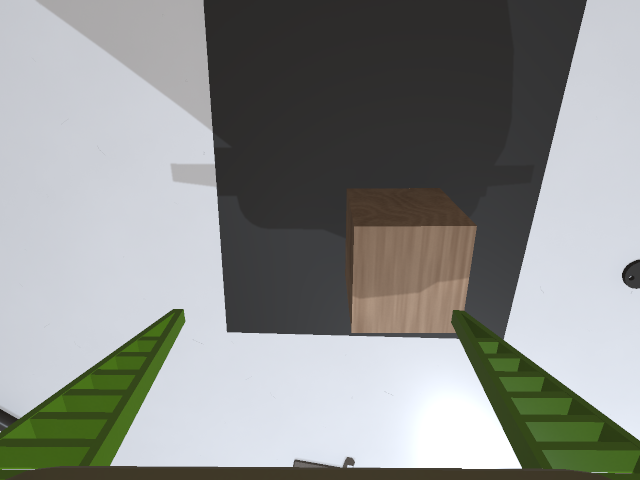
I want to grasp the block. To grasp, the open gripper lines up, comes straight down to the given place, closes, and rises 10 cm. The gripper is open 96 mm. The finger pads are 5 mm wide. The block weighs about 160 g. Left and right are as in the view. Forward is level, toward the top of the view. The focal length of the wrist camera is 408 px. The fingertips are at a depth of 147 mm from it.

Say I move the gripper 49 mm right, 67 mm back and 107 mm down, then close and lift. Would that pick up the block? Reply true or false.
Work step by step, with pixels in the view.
Open fingertips: (321, 311) and (466, 312)
Their height above the table: 29 mm
Way in: clear.
Between the pads: nothing. They close 9 mm to the side of it.
Answer: false

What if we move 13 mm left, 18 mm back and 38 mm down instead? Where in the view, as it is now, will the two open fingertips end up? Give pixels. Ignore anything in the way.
(187, 302) and (394, 303)

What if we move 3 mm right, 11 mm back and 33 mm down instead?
(218, 295) and (434, 296)

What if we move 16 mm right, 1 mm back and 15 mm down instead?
(237, 297) and (481, 298)

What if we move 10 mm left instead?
(156, 315) and (424, 316)

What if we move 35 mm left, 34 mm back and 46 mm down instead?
(151, 322) and (344, 323)

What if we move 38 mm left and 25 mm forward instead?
(60, 250) and (346, 251)

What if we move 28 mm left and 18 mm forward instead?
(96, 270) and (376, 271)

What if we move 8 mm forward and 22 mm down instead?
(199, 267) and (438, 268)
